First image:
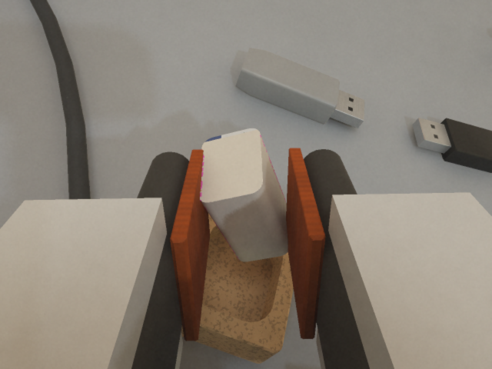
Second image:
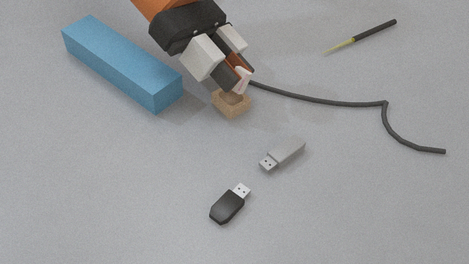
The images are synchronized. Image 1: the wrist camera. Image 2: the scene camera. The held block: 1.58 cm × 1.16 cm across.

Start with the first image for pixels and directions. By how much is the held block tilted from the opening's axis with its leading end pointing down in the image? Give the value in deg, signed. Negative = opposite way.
4
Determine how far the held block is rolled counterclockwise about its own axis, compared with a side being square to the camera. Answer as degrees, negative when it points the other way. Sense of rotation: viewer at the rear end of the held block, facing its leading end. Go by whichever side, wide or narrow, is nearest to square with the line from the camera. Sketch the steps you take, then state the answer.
Across its leading end, its midline runs from (236, 231) to (288, 222)
Square to the camera, that would run from (238, 238) to (285, 214)
So it's rolled about 20° clockwise
Answer: -20
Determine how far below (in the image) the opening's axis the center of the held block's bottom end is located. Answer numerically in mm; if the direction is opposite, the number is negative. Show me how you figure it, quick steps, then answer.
Leading end at (262, 226), opening at (240, 268)
Gap along the axis ≈ 12.4 mm
Pushed straight in, it lands at (245, 250)
Its miss has a component of 17.7 px up in the image
Scale that way ≈ 3.88 px/mm
Offset = 17.7 / 3.88 = 4.6 mm
Answer: -4.6
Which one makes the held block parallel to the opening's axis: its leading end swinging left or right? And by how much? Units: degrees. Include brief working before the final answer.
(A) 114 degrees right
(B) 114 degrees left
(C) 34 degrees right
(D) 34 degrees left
Leading end at (262, 226)
20 mm back along its center line: (232, 168)
If it were straight, that would be at (297, 174)
The difference has a component of 59.4 px left
At about 5.34 px/mm, that's 59.4 / 5.34 = 11.1 mm
Its rear end leans asin(11.1 / 20) = 34° that way, so its leading end points right
Answer: D
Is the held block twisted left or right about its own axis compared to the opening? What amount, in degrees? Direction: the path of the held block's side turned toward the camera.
16 degrees right
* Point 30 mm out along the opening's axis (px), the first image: (287, 201)
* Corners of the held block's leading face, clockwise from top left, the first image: (236, 203), (285, 193), (291, 254), (236, 263)
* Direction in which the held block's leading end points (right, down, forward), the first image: [0.30, 0.61, 0.74]
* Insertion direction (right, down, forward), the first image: [-0.29, 0.55, 0.78]
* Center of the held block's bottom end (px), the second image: (234, 89)
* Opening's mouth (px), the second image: (231, 96)
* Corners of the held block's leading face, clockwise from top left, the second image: (225, 86), (230, 85), (243, 93), (238, 94)
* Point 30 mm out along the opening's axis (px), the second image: (232, 73)
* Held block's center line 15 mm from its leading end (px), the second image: (241, 76)
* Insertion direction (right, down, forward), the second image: [-0.05, 0.64, 0.77]
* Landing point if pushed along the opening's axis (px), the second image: (234, 98)
